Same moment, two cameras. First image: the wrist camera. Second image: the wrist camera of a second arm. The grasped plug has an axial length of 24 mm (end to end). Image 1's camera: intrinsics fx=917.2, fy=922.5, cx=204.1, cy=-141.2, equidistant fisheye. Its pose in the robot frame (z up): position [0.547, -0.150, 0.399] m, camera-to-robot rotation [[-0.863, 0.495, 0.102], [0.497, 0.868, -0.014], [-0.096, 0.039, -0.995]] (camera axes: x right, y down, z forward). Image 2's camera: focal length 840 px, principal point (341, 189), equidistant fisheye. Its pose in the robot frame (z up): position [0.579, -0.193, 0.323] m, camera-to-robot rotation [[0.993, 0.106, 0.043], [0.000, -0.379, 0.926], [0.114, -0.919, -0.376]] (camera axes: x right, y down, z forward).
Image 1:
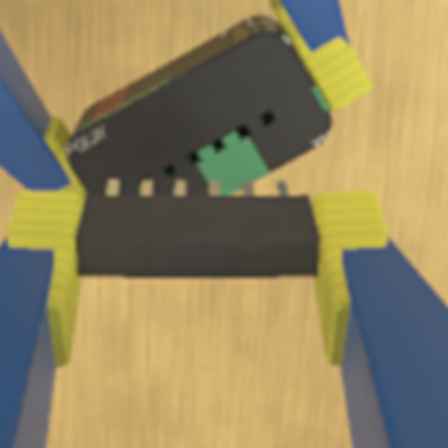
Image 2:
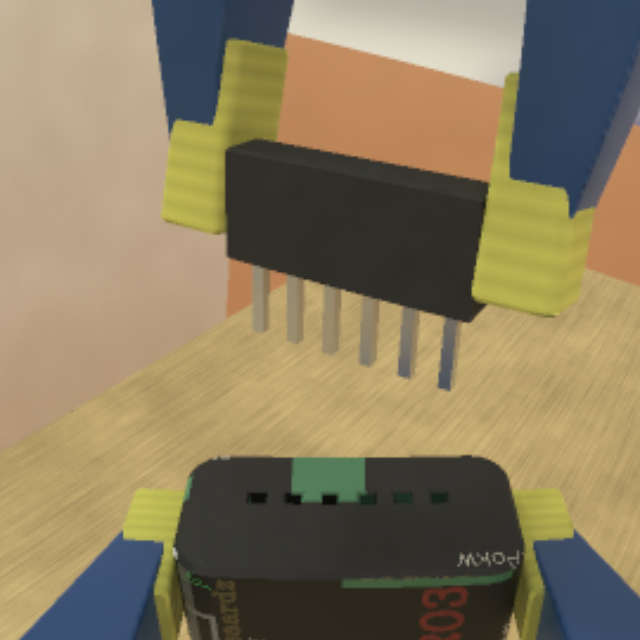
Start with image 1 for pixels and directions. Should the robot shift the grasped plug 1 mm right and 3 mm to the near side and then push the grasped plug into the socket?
No. That move goes the wrong way. Swing the grasped plug's back end 5° to the near side, pivoting on its leading end. Turn it 30° counterclockwise, as seen from its back end. Move the grasped plug 1 mm right and 3 mm to the far side. Then slide it straight in.
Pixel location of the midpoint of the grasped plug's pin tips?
(197, 185)
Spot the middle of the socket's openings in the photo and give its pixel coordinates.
(205, 152)
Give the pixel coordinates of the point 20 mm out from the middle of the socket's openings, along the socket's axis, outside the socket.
(206, 189)
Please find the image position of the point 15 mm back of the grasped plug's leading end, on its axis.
(197, 229)
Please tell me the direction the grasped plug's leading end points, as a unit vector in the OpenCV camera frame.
[-0.01, -0.07, 1.00]
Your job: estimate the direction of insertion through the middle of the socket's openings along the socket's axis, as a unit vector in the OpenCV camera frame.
[-0.01, 0.01, 1.00]
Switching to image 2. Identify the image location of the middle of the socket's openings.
(348, 497)
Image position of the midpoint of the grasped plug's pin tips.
(348, 357)
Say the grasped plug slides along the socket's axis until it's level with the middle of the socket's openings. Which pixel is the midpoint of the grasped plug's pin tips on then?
(347, 513)
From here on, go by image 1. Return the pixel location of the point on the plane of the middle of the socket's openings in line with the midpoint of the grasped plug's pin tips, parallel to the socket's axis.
(197, 138)
